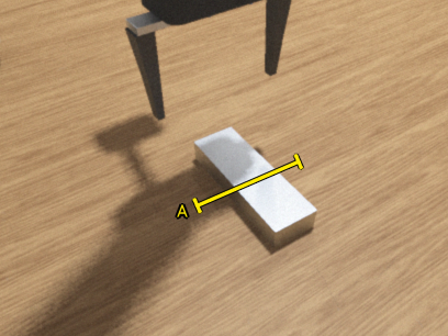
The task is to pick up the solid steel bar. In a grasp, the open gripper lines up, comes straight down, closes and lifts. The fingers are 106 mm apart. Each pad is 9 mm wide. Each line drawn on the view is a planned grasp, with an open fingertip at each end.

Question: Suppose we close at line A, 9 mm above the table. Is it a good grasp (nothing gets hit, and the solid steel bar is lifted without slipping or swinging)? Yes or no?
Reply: Yes
